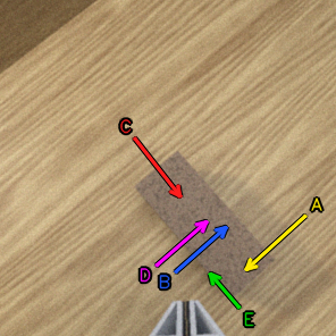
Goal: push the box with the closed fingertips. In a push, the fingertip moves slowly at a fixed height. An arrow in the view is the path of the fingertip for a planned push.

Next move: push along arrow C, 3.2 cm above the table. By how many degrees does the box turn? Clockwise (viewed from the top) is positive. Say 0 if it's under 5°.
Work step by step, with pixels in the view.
The push goes from [134, 138] to [180, 196].
In the view, it goes mostly down.
The center of mass is at [202, 225].
The push's line passes through the center of mass.
Pushing down, through the center of mass, slides it with almost no turn.
Answer: 0
